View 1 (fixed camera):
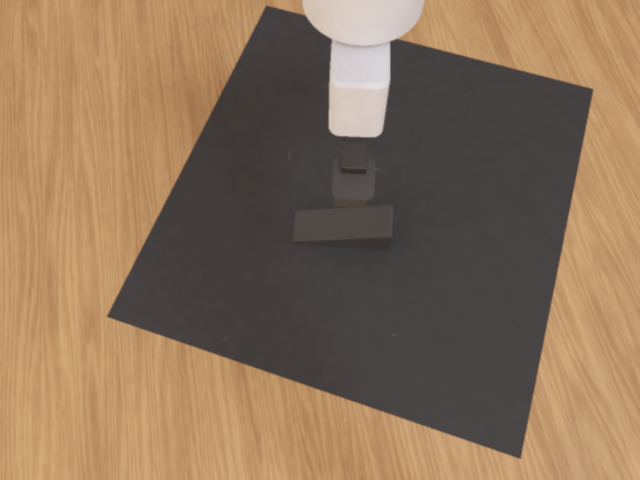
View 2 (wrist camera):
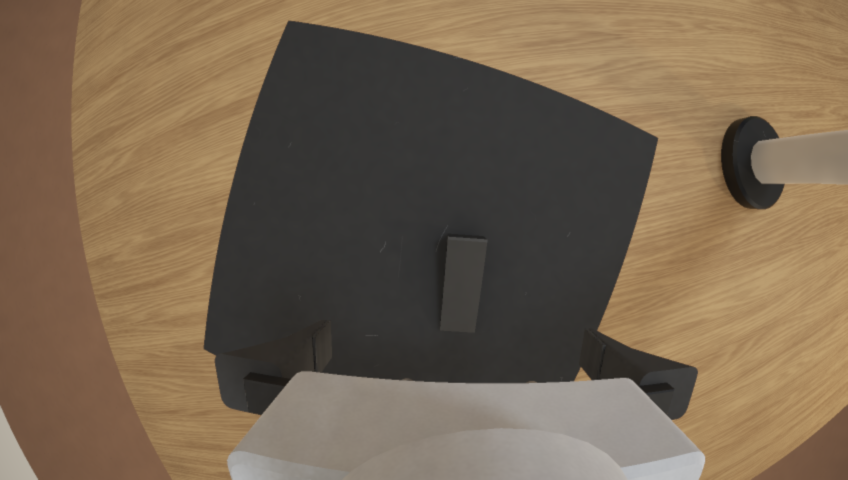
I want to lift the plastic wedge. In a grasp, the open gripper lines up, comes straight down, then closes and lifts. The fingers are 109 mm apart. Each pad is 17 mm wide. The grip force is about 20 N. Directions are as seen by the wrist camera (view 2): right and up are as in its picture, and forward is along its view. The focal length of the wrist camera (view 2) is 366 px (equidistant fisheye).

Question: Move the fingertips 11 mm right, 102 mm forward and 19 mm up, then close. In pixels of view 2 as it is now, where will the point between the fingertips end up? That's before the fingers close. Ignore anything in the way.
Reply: (461, 276)

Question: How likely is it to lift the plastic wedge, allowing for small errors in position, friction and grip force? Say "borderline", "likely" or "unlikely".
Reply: unlikely

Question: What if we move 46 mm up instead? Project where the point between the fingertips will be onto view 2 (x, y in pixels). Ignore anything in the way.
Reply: (460, 236)

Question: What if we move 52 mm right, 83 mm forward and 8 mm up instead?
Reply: (526, 296)

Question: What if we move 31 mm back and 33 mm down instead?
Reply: (464, 453)

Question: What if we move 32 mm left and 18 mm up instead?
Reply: (380, 304)
